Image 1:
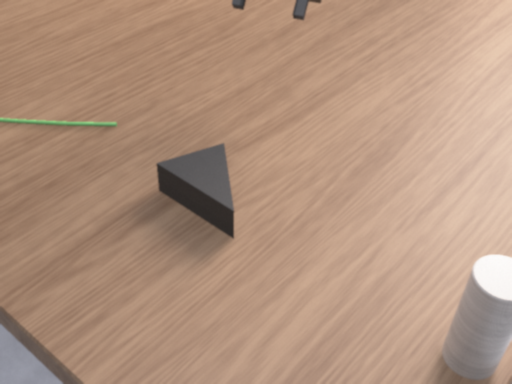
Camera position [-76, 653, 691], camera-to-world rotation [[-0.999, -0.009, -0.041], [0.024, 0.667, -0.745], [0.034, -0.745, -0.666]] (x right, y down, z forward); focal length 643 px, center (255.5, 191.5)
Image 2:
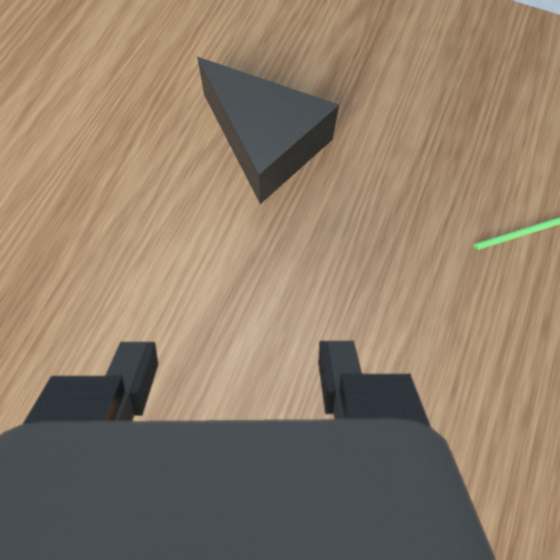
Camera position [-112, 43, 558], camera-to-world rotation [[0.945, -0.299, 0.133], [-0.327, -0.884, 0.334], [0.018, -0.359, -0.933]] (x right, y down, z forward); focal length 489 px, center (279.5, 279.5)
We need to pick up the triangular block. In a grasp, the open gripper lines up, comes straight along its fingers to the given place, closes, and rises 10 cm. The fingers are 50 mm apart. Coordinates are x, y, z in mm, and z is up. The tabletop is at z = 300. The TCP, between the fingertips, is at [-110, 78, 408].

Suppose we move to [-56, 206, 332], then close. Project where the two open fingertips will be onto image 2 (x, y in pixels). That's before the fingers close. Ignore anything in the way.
[226, 138] and [315, 138]

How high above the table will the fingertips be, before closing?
32 mm

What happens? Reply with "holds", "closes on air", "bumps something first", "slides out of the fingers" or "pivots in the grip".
slides out of the fingers

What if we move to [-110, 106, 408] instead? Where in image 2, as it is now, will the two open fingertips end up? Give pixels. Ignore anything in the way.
[136, 273] and [288, 273]

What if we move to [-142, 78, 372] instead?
[94, 401] and [229, 400]

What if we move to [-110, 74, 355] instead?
[187, 390] and [310, 389]

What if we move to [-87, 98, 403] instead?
[213, 280] and [359, 279]
